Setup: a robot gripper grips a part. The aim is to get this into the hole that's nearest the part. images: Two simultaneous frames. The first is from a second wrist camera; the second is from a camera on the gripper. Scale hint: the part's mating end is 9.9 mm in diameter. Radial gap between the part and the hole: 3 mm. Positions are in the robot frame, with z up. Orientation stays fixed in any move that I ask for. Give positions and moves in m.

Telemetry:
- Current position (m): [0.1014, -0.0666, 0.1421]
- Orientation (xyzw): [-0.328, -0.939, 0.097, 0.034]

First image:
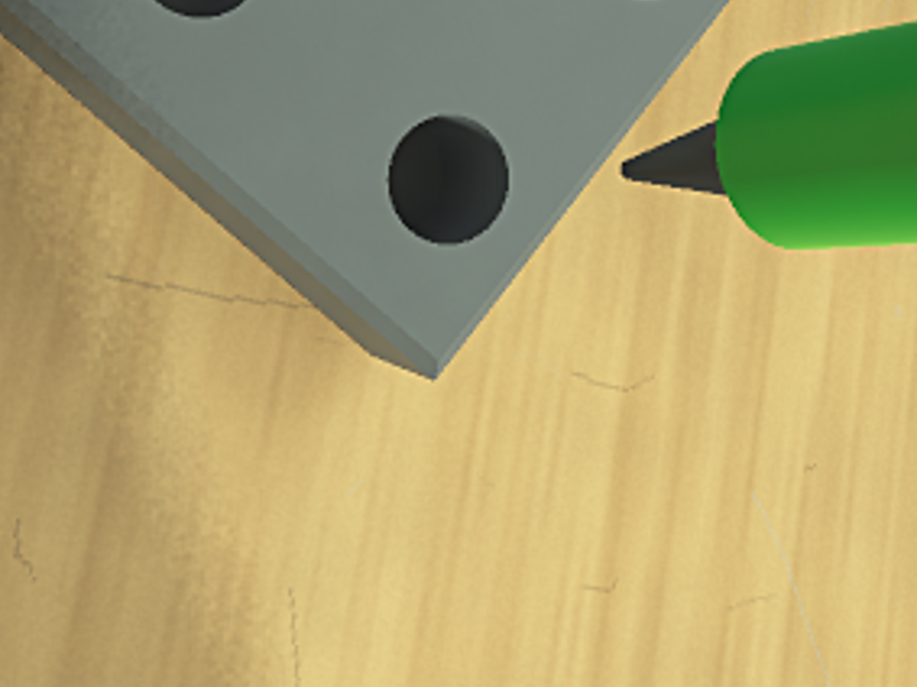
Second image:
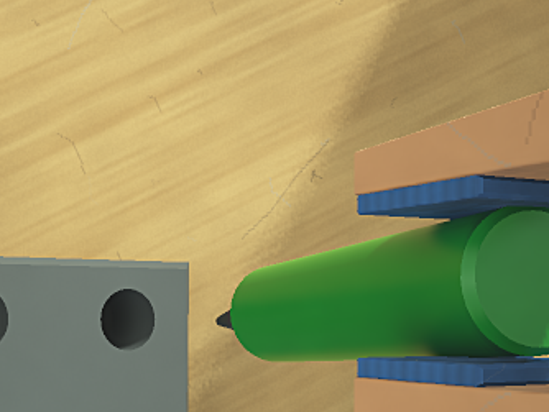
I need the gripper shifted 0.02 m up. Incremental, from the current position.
[0.0000, 0.0000, 0.0200]
